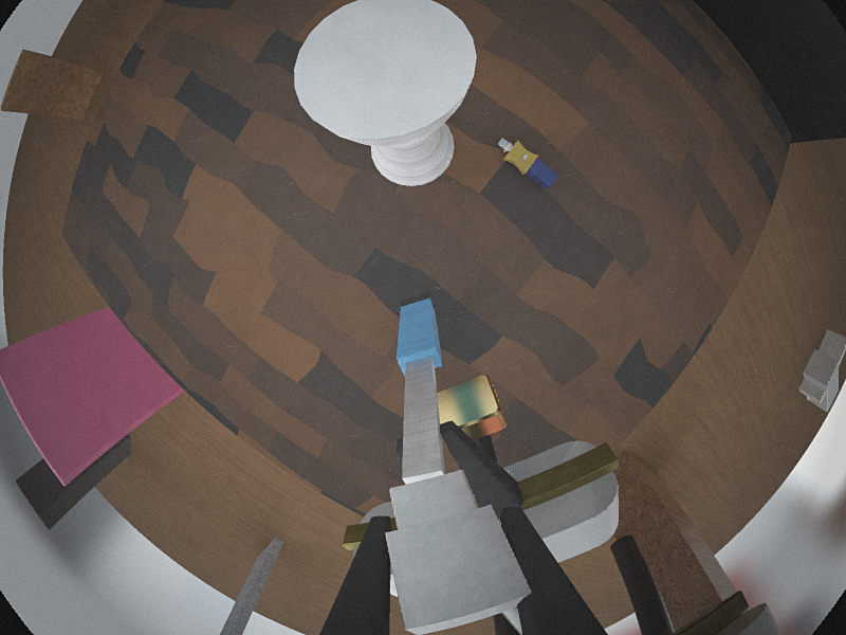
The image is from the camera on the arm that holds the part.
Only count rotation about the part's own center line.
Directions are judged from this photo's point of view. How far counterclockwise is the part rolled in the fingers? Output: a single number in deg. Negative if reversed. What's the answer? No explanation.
+7
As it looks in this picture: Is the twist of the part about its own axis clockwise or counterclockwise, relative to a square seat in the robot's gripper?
counterclockwise
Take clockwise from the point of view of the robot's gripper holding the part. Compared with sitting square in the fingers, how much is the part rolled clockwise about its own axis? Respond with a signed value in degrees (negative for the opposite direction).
-7
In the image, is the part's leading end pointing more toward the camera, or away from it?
away
